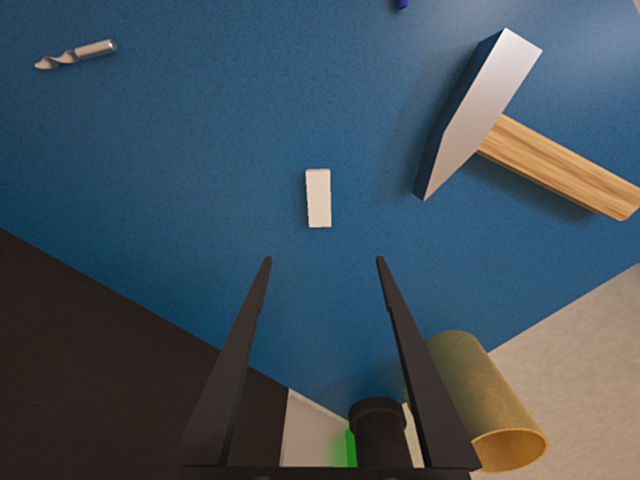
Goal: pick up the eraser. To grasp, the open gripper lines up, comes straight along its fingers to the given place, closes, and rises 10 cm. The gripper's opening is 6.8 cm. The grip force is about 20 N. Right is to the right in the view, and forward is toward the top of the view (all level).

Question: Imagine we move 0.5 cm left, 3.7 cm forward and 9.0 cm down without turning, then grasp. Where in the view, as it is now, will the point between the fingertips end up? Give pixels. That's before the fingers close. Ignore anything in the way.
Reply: (318, 175)

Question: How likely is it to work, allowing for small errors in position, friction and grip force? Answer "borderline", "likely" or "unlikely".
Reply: borderline
